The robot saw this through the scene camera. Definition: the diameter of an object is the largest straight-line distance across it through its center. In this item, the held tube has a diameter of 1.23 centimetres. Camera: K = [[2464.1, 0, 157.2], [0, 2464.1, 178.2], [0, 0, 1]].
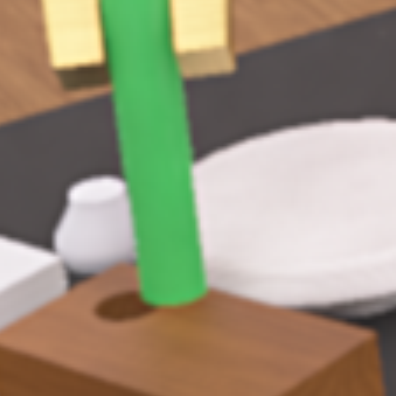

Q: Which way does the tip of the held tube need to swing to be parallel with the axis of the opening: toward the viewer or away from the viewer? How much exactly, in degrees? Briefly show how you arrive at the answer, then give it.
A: Tip at (174, 290)
50 mm back along its center line: (140, 33)
If it were straight, that would be at (131, 36)
The difference has a component of 1.8 px away from the viewer
At about 1.85 px/mm, that's 1.8 / 1.85 = 1.0 mm
Its back end leans asin(1.0 / 50) = 1° that way, so its tip points toward the viewer
Final answer: Away, 1°

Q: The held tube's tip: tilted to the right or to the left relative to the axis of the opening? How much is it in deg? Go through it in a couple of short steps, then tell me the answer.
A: Tip at (174, 290)
50 mm back along its center line: (140, 33)
If it were straight, that would be at (131, 36)
The difference has a component of 8.9 px to the right
At about 5.68 px/mm, that's 8.9 / 5.68 = 1.6 mm
Its back end leans asin(1.6 / 50) = 2° that way, so its tip points to the left
Final answer: Left, 2°
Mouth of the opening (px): (127, 306)
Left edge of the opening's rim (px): (93, 311)
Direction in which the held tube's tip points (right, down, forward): [0.12, 0.92, 0.36]
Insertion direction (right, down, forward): [0.15, 0.91, 0.38]
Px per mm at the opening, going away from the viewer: 2.3
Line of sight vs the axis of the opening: 65°
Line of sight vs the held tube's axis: 66°

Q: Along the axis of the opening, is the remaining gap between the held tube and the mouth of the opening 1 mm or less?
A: Yes
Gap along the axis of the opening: 0.7 mm
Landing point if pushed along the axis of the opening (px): (175, 294)
